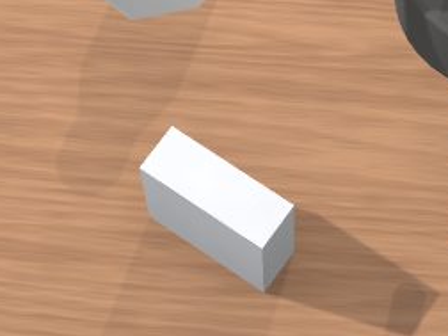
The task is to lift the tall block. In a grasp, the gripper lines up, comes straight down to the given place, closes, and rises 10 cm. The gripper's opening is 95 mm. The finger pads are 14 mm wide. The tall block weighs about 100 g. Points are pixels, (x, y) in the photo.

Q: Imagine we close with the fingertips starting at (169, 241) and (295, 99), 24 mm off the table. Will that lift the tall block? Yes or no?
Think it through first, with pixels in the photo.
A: Way in: clear.
The fingers overlap it by 41 mm from their tips.
Width at the pads: 27 mm
Once gripped, the pads press on it about 5° from head-on.
Weight: about 100 g
Center of mass: (218, 211), 10 mm horizontally from the middle of where it's gripped
The pads can hold that.
Answer: Yes
